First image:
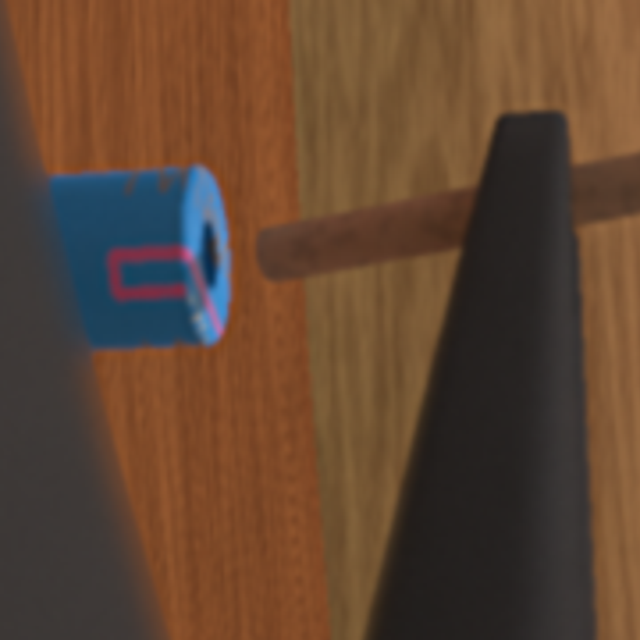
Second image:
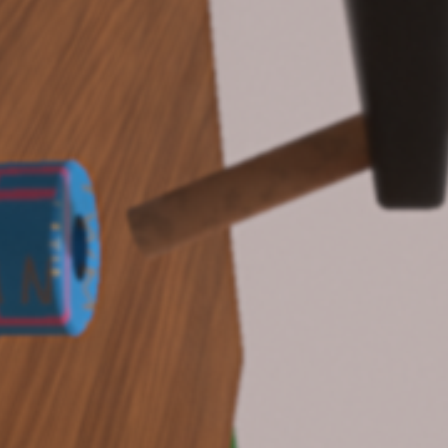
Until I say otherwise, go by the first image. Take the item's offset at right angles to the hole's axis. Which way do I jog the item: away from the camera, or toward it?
away
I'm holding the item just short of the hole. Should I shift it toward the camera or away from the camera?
I should shift it away from the camera.
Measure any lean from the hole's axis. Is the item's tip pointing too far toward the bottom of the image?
Yes
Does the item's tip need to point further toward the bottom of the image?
No
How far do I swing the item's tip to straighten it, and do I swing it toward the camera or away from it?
20°, toward the camera
